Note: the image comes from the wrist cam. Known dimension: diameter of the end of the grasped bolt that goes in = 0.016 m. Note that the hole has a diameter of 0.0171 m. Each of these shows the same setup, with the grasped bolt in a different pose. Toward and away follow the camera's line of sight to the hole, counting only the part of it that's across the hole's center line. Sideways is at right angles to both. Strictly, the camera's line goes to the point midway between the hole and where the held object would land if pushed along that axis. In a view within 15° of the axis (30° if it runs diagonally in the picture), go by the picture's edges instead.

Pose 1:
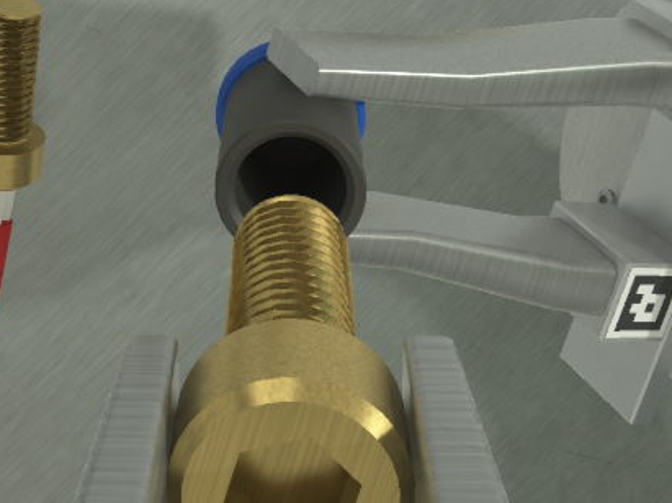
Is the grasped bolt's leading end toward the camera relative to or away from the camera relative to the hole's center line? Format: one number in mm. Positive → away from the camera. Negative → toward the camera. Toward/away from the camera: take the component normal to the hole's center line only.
0
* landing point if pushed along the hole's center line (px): (290, 192)

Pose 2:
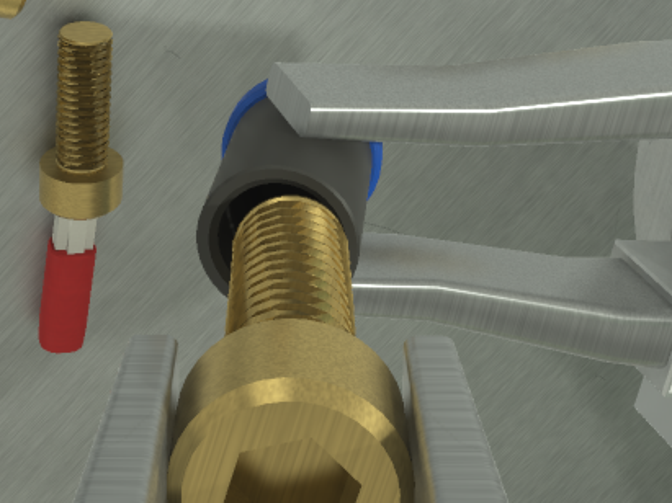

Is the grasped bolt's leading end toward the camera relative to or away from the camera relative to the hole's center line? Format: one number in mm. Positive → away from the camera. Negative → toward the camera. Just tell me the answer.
-1
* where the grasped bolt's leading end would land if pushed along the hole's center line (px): (291, 242)

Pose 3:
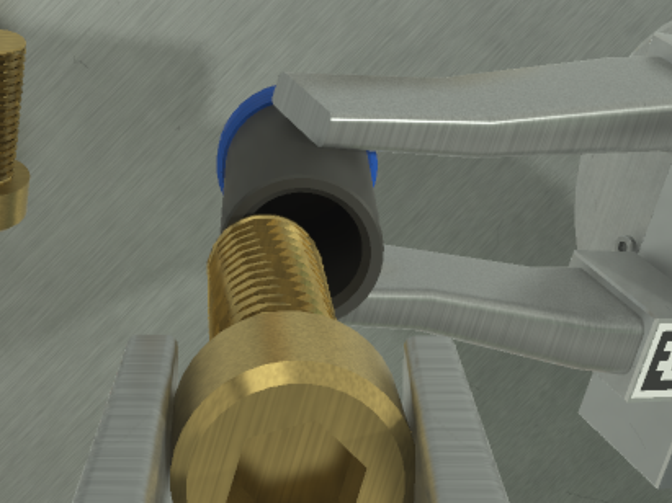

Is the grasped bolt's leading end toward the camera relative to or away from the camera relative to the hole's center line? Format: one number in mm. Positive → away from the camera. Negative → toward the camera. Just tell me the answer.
+1
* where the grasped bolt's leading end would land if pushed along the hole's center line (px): (263, 263)

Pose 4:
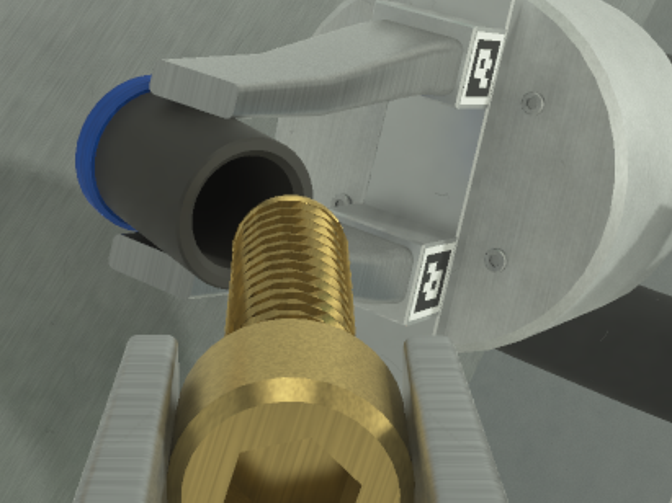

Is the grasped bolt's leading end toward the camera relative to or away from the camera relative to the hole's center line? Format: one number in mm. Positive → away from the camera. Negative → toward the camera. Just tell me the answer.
0
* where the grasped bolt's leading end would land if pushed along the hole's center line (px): (245, 216)

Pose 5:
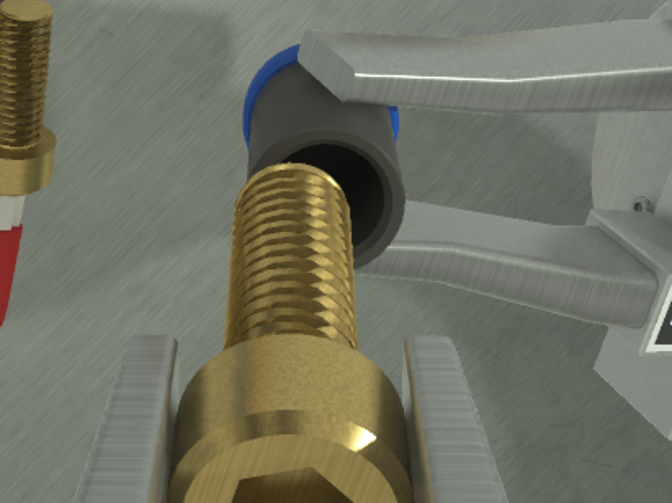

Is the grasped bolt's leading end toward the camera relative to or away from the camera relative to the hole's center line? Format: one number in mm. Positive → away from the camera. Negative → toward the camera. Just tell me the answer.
-3
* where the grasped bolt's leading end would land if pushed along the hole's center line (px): (291, 183)

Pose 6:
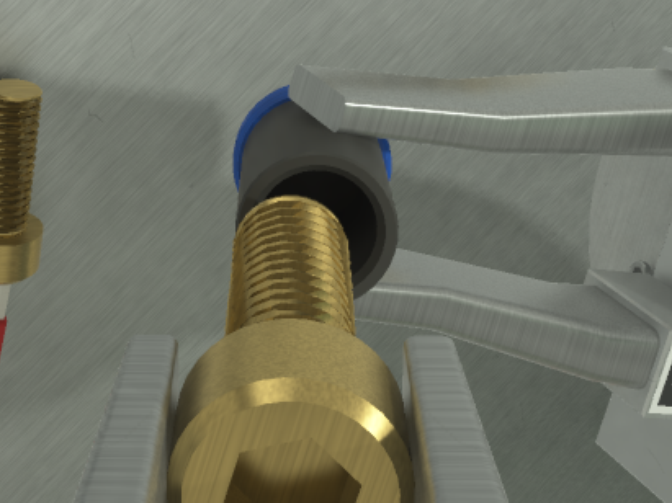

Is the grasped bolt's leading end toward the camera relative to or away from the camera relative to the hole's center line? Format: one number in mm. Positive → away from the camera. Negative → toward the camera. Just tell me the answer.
+1
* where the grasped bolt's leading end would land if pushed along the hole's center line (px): (290, 236)

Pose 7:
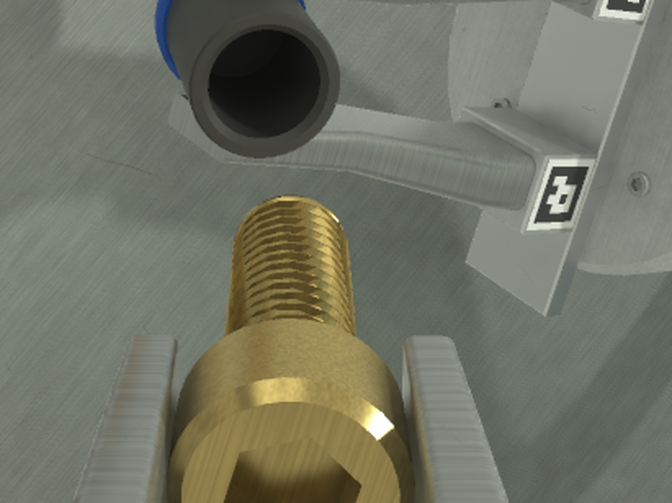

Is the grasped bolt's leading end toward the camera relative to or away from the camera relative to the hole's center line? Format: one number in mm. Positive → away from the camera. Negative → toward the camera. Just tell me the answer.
+15
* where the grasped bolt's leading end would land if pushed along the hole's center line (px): (265, 189)

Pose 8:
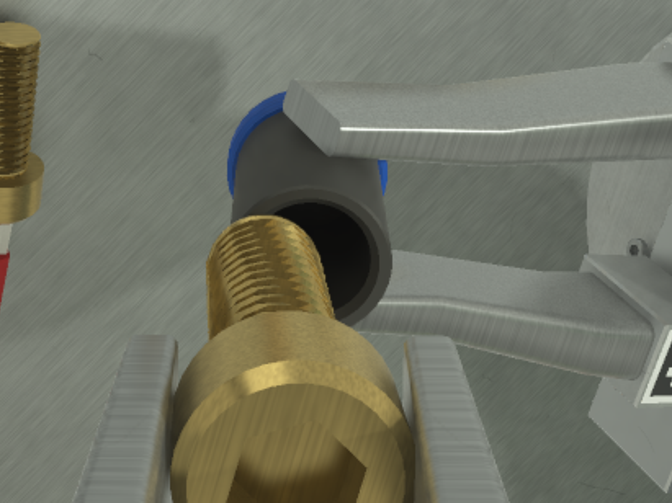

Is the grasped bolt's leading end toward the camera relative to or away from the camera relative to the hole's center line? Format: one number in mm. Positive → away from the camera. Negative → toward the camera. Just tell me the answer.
0
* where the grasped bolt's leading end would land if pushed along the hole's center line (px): (262, 263)
